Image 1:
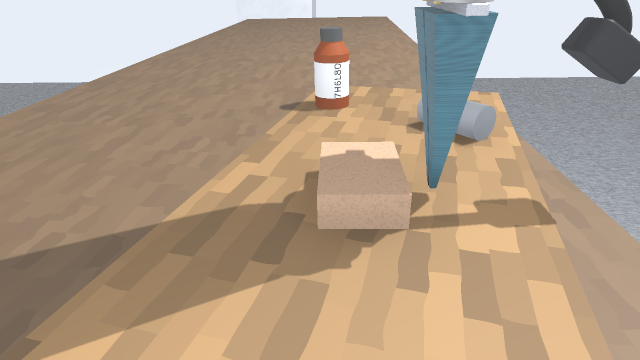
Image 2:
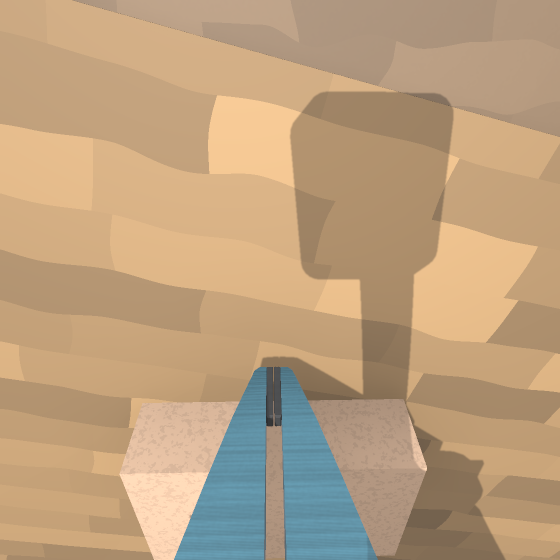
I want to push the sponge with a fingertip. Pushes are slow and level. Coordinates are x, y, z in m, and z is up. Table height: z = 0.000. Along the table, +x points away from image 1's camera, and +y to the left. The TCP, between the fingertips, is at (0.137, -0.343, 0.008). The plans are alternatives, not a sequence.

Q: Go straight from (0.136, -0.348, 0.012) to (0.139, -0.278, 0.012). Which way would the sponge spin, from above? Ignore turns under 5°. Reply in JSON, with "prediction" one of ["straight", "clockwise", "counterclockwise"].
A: {"prediction": "straight"}

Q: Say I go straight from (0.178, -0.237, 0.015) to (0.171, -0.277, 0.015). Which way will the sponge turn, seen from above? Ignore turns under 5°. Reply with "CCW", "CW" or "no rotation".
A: CW

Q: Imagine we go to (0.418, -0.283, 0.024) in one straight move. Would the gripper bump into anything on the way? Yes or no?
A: Yes

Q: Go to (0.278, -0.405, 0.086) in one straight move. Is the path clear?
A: Yes

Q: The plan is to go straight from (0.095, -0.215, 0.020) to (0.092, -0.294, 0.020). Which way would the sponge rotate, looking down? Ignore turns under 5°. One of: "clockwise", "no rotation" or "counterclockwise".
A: counterclockwise

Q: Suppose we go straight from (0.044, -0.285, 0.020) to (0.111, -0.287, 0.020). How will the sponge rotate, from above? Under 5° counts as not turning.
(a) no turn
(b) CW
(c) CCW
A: a

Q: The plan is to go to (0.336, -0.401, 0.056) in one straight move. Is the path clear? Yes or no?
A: Yes

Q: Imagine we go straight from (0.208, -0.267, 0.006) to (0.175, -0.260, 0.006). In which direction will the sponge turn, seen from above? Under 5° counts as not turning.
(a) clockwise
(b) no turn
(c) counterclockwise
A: c

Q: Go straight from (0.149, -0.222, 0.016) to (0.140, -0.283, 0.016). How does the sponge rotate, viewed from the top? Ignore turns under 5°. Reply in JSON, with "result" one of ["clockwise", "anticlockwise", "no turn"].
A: {"result": "no turn"}

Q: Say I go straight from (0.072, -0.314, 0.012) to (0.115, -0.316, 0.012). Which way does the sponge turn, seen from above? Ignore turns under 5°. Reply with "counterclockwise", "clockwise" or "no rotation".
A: counterclockwise

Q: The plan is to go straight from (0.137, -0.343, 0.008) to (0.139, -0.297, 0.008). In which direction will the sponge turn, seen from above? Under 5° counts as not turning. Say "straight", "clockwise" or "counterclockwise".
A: straight

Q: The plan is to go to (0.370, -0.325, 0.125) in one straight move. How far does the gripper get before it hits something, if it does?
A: All the way

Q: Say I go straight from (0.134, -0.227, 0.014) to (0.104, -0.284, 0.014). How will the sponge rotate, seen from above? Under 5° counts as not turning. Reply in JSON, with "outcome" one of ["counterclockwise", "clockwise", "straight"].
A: {"outcome": "counterclockwise"}

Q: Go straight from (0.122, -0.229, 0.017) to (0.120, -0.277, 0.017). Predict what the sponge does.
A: It slides, and turns counterclockwise by about 15° (seen from above).

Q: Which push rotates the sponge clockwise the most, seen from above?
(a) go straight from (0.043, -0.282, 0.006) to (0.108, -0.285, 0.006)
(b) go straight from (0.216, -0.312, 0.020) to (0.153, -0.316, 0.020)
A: (b)

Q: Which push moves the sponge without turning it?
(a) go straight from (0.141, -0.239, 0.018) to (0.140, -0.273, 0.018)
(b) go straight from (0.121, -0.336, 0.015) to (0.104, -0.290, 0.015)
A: (a)
